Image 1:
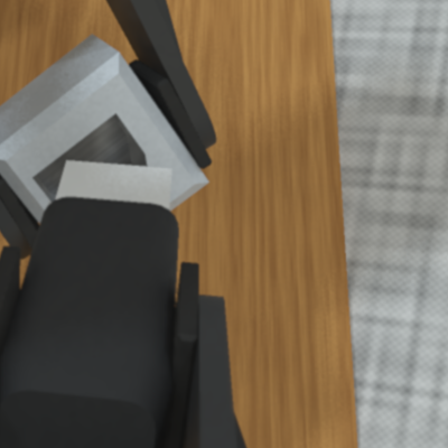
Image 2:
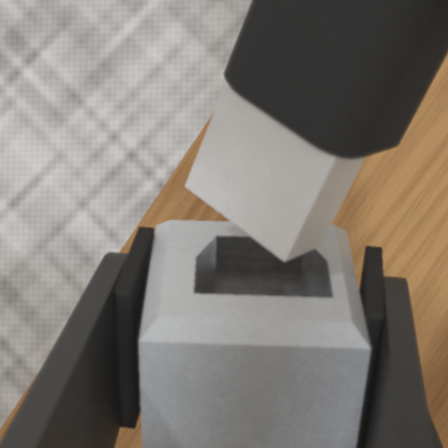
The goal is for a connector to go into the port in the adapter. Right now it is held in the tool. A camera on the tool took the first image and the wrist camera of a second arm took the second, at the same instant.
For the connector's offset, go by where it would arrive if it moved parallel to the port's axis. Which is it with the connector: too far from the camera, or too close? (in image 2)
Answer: Too far from the camera, 3 mm.

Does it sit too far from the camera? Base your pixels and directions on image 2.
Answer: Yes.

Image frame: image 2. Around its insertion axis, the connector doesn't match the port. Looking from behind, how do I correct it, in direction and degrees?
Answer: Counter-clockwise by 38°

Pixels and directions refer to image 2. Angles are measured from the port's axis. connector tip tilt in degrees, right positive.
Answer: -19

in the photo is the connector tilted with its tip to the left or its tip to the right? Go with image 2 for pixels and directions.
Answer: left

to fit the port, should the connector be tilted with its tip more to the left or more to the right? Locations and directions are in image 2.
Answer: right
